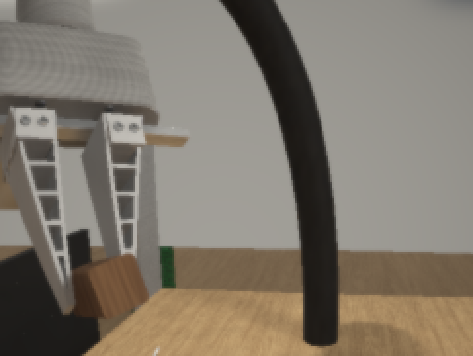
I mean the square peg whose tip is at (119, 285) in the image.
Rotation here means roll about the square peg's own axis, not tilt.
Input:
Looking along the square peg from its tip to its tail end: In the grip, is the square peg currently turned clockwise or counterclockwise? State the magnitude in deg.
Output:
counterclockwise, 18 degrees
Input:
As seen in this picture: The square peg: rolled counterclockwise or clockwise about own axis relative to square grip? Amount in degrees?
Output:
counterclockwise, 18 degrees
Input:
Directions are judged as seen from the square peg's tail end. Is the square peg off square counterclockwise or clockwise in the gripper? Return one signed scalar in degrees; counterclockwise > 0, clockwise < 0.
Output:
-18
